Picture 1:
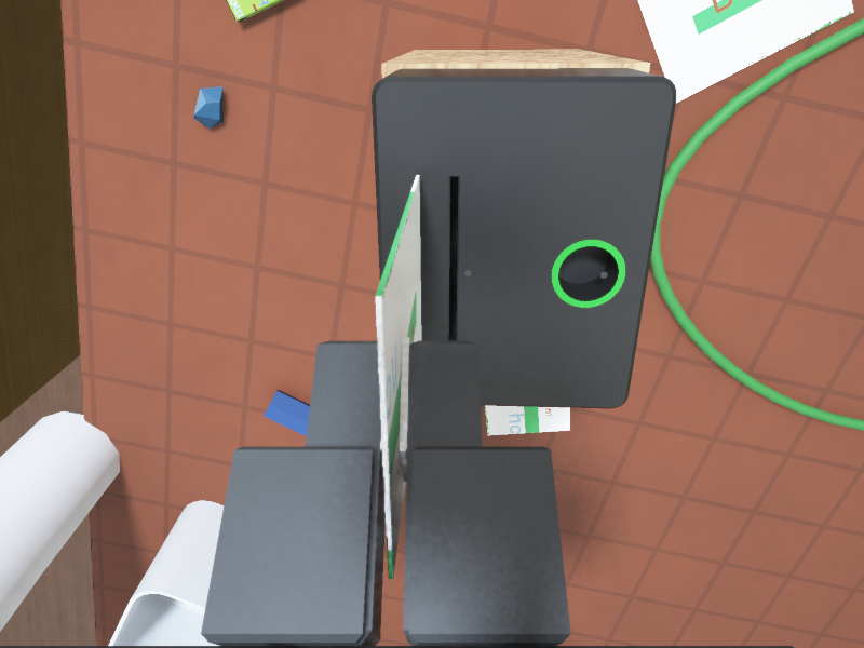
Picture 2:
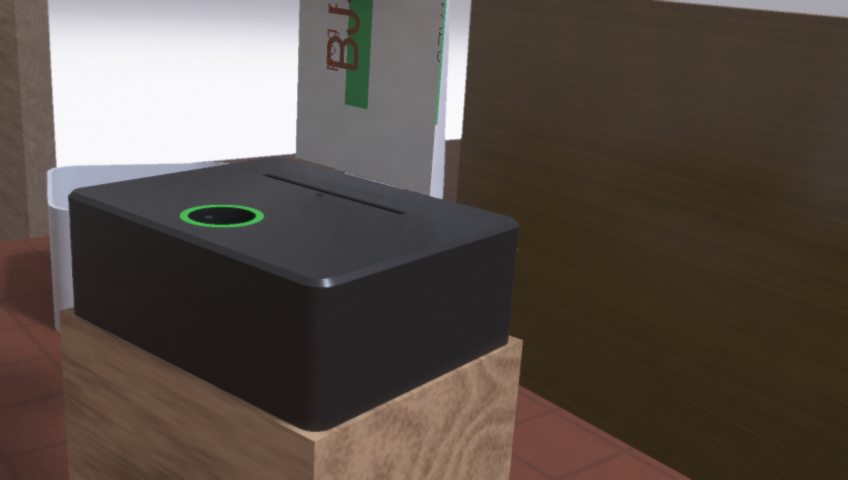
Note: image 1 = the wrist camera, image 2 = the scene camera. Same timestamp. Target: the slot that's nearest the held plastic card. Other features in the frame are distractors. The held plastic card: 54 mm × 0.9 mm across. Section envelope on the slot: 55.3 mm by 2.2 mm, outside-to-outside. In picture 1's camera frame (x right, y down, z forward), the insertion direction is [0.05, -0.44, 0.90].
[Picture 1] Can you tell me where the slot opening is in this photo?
[453, 272]
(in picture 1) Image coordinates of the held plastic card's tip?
[419, 270]
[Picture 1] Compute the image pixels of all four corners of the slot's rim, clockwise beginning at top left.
[450, 178], [458, 178], [455, 354], [448, 354]
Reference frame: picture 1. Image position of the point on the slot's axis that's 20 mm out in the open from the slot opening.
[451, 299]
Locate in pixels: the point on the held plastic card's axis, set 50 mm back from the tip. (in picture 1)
[404, 350]
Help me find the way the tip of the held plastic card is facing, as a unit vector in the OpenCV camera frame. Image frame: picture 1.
[0.04, -0.42, 0.91]
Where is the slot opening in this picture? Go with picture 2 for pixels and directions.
[330, 192]
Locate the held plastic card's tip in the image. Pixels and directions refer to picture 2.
[359, 175]
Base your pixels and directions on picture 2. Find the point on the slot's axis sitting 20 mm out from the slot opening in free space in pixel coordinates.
[332, 123]
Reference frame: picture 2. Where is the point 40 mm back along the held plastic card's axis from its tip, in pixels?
[366, 37]
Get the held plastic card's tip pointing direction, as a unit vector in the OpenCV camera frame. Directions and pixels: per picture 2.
[-0.07, 0.95, 0.31]
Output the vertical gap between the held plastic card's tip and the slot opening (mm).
4.0 mm
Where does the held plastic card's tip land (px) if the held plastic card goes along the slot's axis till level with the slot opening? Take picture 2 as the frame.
[359, 189]
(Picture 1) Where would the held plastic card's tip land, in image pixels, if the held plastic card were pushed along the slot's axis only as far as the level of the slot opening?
[420, 265]
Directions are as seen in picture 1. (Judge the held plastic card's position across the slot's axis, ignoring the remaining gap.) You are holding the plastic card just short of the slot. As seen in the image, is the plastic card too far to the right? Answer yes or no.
No
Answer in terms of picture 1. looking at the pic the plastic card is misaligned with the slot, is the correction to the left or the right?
to the right
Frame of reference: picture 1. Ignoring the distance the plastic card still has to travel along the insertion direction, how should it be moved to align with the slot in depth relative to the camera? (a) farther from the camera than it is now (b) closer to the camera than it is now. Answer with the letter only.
a
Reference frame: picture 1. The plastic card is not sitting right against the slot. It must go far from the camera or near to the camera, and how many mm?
Far from the camera, by 0.9 mm.
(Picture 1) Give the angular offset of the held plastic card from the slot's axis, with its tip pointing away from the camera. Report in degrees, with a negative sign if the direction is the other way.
1
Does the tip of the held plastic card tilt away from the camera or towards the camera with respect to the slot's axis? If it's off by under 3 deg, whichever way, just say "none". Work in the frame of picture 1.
none
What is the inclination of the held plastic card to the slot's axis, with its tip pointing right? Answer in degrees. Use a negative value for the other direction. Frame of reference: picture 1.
0
